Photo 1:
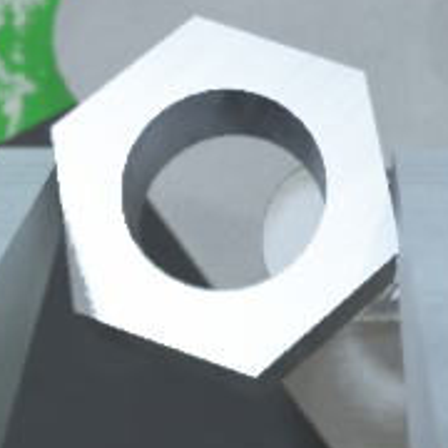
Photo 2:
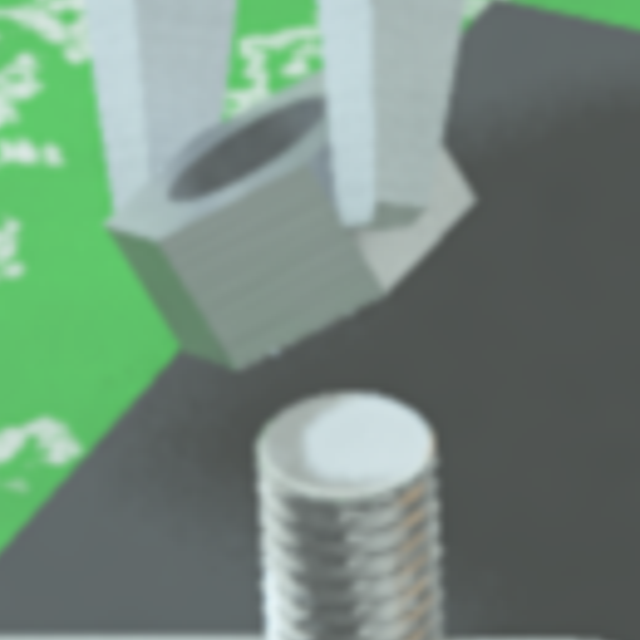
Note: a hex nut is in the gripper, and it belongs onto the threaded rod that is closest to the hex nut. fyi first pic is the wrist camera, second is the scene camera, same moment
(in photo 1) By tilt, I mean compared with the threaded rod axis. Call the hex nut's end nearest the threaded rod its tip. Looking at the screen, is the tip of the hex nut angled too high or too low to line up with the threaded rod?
Too low
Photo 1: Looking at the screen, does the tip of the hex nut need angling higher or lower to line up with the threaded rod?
Higher
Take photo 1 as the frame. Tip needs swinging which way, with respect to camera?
Toward the camera.
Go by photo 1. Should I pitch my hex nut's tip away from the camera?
No.
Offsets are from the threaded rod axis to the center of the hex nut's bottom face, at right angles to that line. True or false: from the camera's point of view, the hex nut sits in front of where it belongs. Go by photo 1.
True
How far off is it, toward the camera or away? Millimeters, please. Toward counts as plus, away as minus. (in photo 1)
+0.7 mm
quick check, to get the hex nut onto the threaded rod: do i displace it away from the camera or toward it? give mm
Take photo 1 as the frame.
away from the camera, 0.7 mm
